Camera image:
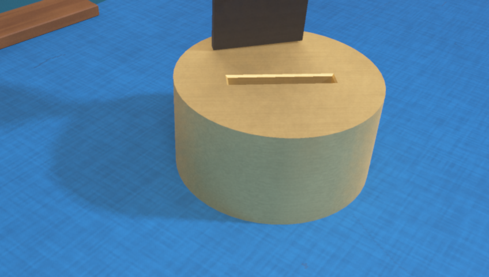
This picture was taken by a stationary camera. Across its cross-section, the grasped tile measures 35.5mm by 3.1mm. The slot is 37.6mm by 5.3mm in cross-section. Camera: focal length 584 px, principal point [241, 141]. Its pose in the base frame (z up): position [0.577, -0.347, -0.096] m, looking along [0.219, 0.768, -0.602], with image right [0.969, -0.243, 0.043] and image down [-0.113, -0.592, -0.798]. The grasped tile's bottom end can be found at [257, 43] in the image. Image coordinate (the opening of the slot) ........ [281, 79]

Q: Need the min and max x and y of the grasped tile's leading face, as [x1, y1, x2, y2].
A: [211, 36, 302, 50]
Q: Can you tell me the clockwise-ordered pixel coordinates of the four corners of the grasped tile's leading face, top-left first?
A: [211, 46], [299, 36], [302, 40], [213, 50]
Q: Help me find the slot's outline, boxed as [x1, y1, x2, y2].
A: [227, 74, 335, 83]
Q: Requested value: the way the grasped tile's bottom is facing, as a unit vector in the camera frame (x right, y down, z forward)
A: [-0.05, 0.72, 0.69]
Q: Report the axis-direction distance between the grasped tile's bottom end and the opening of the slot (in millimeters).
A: 0.7
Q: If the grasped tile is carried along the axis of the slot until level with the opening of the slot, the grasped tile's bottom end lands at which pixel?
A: [257, 45]
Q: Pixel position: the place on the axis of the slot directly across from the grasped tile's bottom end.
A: [281, 77]
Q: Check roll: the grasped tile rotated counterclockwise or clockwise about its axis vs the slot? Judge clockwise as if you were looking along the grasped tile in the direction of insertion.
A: counterclockwise
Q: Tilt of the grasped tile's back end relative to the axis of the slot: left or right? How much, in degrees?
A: 1° right
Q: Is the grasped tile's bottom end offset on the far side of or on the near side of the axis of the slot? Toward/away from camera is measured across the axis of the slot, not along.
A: far side
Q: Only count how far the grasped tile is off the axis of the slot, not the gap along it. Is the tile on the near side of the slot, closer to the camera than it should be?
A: No
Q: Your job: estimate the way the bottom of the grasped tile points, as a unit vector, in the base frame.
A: [0.02, 0.11, -0.99]
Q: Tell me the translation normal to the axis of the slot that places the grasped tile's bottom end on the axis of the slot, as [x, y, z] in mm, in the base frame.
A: [1.7, -25.9, 0.0]
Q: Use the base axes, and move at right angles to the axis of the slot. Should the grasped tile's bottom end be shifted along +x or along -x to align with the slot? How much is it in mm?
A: 1.7 mm +x
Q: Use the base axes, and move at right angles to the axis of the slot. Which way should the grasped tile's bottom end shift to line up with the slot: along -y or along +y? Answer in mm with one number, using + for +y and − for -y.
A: -25.9
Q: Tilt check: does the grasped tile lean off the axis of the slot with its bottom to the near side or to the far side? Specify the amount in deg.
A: 7° to the far side
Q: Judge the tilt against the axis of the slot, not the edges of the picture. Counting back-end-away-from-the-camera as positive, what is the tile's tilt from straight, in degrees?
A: -7 degrees
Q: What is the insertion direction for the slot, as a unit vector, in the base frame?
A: [0.00, 0.00, -1.00]
